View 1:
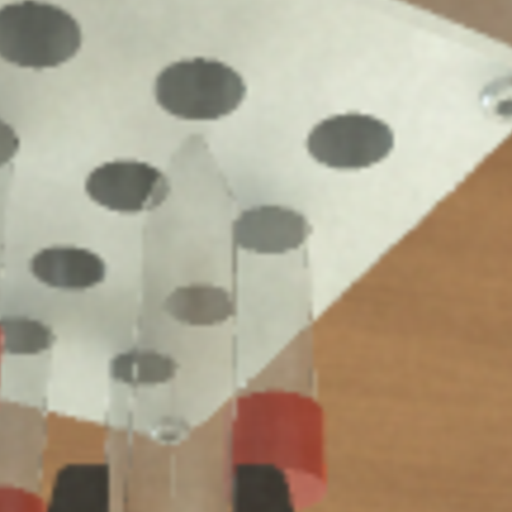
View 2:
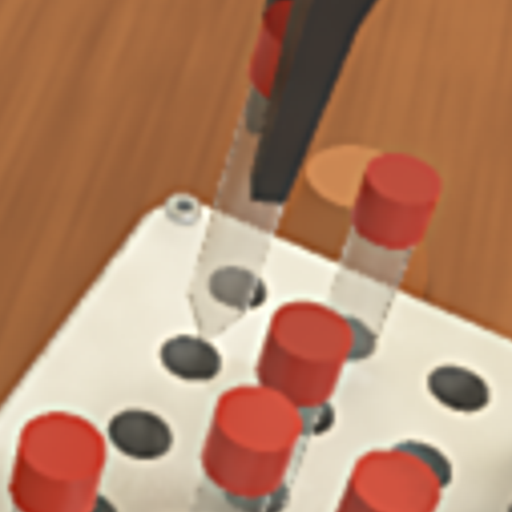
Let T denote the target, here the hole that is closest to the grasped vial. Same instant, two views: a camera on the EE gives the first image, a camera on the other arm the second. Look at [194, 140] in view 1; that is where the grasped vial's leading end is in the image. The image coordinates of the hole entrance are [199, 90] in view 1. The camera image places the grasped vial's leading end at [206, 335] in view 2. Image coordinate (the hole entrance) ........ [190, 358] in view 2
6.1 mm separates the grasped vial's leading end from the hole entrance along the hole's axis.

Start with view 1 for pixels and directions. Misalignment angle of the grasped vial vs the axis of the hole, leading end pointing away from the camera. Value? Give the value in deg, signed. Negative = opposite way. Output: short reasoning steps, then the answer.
Leading end at [194, 140]
30 mm back along its center line: [183, 389]
If it were straight, that would be at [190, 388]
The difference has a component of 1.7 px away from the camera
At about 5.13 px/mm, that's 1.7 / 5.13 = 0.3 mm
Its tail end leans asin(0.3 / 30) = 1° that way, so its leading end points toward the camera
So: -1
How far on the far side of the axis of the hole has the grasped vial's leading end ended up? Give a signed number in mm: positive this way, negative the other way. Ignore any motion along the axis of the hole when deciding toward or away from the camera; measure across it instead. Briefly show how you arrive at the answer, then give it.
View 1: leading end at [194, 140], hole at [199, 90]
View 2: leading end at [206, 335], hole at [190, 358]
Let g be the gap along the axis, d the offset away from view 1's camera, and s the offset to the right in view 1
s ≈ -0.4 mm
In view 1 it looks 5.4 mm out along the axis: 0.75 g + 0.67 d = 5.4
In view 2 it looks 1.4 mm across the axis (right is positive): 0.97 d - 0.23 s = 1.4
Solving: g = 6.0 mm, d = 1.3 mm
So: 1.3
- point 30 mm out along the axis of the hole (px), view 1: [195, 325]
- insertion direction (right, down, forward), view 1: [0.03, -0.82, 0.57]
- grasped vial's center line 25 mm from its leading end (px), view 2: [242, 224]
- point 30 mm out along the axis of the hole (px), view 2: [229, 223]
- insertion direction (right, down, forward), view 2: [-0.08, 0.73, 0.68]
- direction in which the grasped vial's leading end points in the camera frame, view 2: [-0.09, 0.71, 0.70]
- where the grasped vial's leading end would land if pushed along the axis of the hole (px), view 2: [199, 361]
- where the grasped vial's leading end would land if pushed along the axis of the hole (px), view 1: [195, 98]
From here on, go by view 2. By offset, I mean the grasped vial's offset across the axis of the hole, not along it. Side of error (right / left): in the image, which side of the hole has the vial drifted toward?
Right
